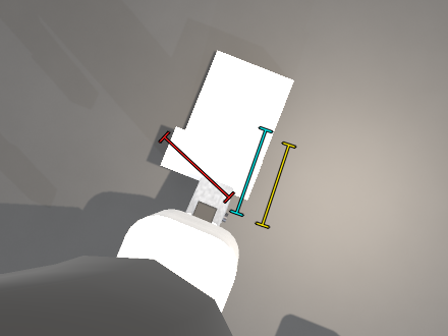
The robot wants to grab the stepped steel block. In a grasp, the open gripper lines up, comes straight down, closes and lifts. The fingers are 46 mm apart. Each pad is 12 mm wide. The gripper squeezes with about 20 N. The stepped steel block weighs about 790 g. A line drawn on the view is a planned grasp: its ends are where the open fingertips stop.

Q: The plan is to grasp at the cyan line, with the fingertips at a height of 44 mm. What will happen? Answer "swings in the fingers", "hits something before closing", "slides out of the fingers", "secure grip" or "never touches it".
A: secure grip
